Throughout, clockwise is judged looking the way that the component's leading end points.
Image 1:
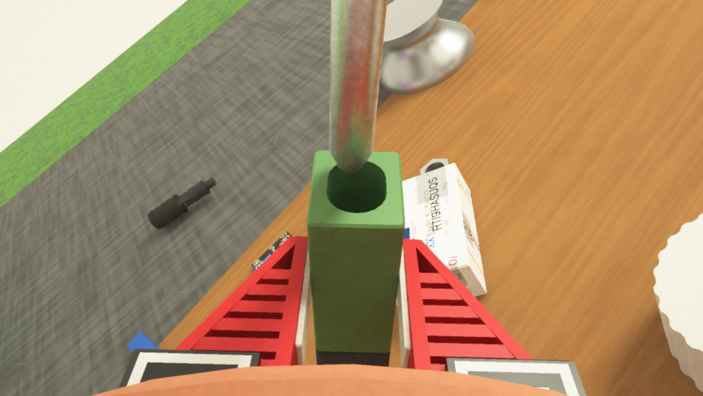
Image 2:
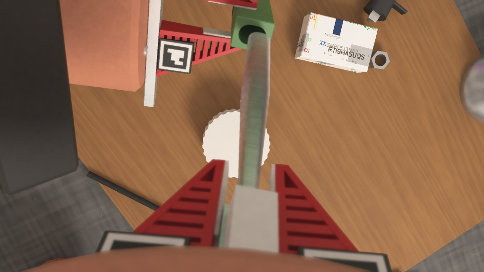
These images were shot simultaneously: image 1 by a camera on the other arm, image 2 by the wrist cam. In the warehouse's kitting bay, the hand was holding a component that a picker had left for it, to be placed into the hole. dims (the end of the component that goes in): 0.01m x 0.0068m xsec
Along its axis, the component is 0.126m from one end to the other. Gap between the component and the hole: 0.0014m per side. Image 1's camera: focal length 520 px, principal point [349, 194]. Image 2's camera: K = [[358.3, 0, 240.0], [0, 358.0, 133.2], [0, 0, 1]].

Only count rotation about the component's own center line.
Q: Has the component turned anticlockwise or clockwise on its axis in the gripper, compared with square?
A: clockwise
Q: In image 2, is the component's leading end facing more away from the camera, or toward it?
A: away
